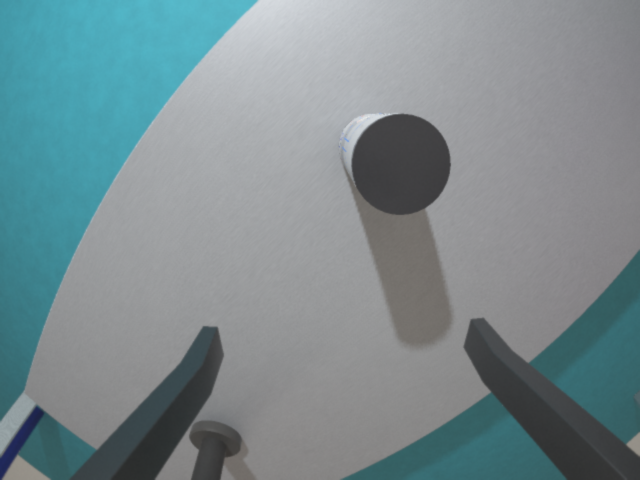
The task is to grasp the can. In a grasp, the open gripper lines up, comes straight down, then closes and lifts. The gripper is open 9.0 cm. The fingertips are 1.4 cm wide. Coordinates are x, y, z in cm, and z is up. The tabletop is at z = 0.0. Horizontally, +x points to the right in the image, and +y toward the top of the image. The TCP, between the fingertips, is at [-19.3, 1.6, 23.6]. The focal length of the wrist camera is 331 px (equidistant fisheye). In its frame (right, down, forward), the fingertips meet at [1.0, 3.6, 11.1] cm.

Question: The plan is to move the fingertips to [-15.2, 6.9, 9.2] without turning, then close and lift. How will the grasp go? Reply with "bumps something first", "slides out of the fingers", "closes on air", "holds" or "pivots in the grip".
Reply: holds

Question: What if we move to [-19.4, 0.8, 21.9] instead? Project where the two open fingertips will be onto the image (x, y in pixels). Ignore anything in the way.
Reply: [230, 331] and [446, 325]

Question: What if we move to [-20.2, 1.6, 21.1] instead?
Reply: [214, 304] and [426, 300]
